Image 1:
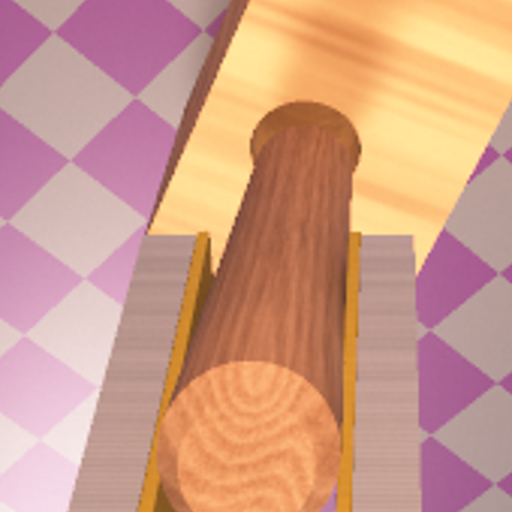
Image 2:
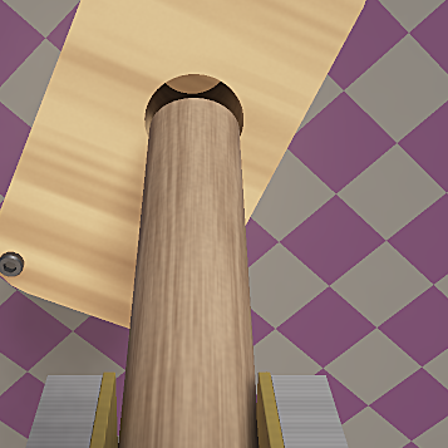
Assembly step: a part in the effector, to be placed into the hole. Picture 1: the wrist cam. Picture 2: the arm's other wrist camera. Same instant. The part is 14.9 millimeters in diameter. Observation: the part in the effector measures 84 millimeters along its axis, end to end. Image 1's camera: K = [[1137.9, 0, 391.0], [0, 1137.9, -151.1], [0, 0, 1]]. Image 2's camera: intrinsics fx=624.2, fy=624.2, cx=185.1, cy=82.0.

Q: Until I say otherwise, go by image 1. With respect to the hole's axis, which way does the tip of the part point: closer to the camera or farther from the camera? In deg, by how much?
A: 19.4° farther

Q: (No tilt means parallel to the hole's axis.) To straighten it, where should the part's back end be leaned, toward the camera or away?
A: It should be leaned away from the camera.

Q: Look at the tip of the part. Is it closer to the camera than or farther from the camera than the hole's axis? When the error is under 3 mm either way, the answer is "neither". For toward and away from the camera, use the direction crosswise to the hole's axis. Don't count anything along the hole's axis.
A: neither
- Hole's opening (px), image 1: [305, 149]
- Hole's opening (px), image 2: [194, 120]
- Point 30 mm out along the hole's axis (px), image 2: [197, 212]
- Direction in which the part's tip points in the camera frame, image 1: [-0.02, 0.00, 1.00]

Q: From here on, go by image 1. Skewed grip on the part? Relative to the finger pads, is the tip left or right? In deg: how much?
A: 1.3° left
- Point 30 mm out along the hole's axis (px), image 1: [289, 282]

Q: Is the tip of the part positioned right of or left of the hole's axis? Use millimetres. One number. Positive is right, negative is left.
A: 0.2
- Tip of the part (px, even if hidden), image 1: [303, 170]
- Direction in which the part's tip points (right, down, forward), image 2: [0.02, -0.63, 0.78]
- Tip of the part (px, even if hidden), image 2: [194, 123]
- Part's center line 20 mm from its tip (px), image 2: [192, 219]
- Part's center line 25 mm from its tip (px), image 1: [293, 223]
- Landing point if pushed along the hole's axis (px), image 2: [194, 114]
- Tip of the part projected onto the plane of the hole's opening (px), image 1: [305, 155]
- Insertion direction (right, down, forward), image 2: [0.00, -0.34, 0.94]

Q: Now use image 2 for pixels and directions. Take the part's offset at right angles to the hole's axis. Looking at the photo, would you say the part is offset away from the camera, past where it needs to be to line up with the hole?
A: No
